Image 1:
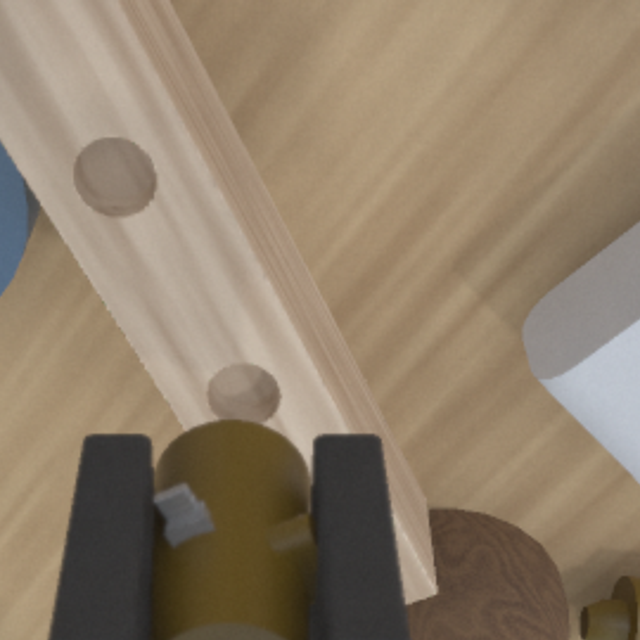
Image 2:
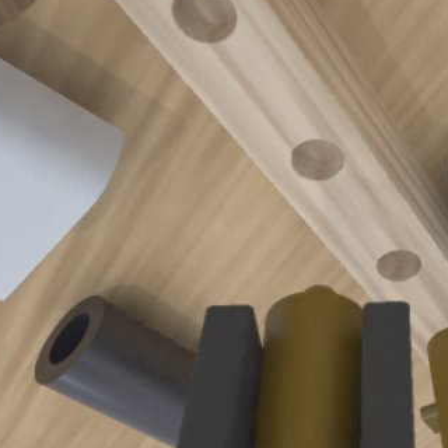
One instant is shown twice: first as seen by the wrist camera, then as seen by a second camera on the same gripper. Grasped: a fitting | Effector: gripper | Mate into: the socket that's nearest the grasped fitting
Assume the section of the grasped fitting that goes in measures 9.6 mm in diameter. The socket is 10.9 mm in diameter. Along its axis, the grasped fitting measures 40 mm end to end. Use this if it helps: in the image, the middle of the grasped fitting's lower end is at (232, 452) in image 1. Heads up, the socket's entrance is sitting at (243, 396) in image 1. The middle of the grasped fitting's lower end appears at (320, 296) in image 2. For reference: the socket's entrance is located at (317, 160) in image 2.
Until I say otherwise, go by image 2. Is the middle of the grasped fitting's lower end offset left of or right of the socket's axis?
right

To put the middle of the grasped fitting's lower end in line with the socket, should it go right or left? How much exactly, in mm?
left, 1 mm

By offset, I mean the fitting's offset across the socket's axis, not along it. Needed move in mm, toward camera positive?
10 mm

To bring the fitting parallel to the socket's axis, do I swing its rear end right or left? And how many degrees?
right, 2.1 degrees

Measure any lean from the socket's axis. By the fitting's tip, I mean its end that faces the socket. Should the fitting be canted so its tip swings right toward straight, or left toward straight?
Left
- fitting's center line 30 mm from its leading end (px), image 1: (229, 613)
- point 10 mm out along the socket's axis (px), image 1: (240, 434)
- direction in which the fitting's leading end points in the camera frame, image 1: [0.00, -0.64, 0.77]
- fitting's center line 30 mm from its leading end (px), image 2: (309, 437)
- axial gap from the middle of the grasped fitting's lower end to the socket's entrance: 29 mm
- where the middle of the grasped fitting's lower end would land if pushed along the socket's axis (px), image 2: (322, 196)
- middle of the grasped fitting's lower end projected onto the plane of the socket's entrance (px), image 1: (241, 337)

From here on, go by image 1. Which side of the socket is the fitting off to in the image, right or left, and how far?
Left, 1 mm

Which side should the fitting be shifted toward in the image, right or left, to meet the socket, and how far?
Right, 1 mm

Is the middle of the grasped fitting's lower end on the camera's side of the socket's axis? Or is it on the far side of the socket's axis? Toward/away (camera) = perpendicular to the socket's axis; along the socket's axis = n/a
camera's side

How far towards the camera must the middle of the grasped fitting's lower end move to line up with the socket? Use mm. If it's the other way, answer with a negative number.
-10
